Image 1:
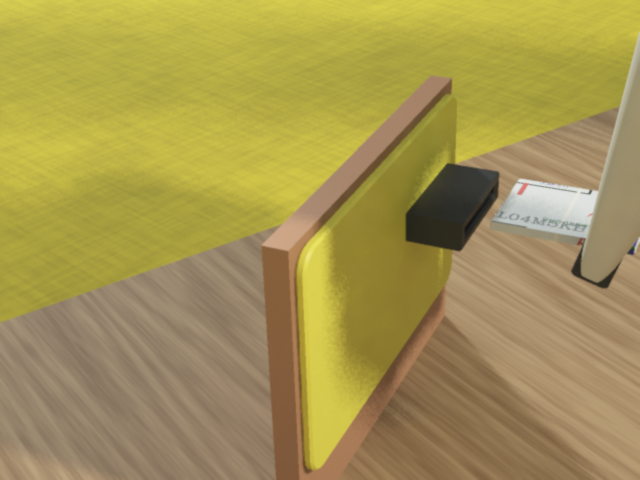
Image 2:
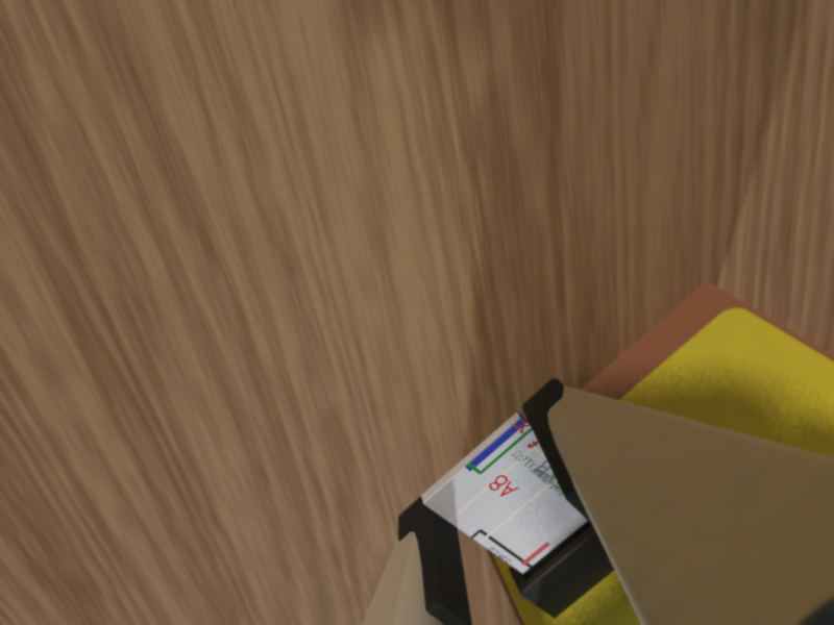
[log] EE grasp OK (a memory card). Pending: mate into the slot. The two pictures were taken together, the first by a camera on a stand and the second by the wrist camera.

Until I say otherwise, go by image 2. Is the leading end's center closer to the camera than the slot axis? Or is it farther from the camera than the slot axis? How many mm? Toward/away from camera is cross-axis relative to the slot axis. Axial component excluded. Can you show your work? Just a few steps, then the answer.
Image 2: leading end at (565, 533), slot at (563, 538)
Image 1: leading end at (504, 203), slot at (481, 210)
Let g be the gap along the axis, d the offset away from image 2's camera, and s the offset downward in image 2
s ≈ -1.0 mm
In image 2 it looks 0.3 mm out along the axis: 0.64 g + 0.77 d = 0.3
In image 1 it looks 5.1 mm out along the axis: 0.97 g + 0.18 d + 0.17 s = 5.1
Solving: g = 6.3 mm, d = -4.9 mm
Final answer: Closer, 4.9 mm
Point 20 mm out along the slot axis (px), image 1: (564, 225)
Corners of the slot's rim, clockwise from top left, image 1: (496, 184), (496, 193), (465, 237), (465, 228)
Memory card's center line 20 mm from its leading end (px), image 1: (590, 217)
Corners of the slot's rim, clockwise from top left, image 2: (519, 569), (604, 499), (610, 507), (523, 578)
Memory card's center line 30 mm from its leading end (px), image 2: (476, 462)
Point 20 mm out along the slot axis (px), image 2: (510, 495)
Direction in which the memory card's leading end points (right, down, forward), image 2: [0.65, 0.60, 0.47]
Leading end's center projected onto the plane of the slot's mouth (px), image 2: (581, 546)
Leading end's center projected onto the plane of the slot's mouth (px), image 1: (479, 198)
